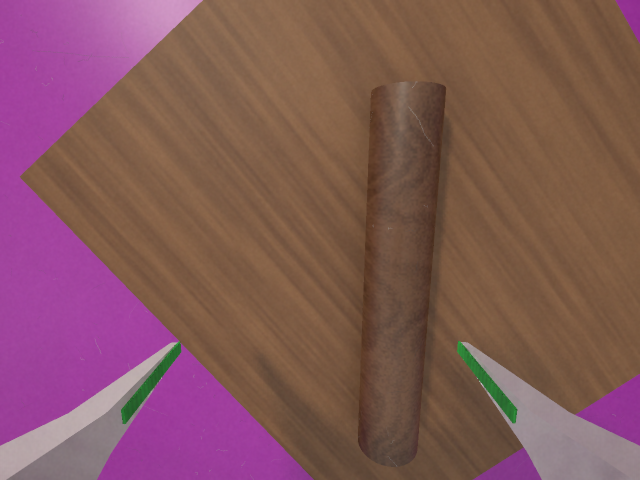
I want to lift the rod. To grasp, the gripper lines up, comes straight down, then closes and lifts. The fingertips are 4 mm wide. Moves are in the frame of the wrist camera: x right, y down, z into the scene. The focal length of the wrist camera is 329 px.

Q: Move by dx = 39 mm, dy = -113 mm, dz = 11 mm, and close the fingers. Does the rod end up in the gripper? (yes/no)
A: no

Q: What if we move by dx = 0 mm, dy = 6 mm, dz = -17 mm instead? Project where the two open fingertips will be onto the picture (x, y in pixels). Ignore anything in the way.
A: (158, 382) and (479, 381)
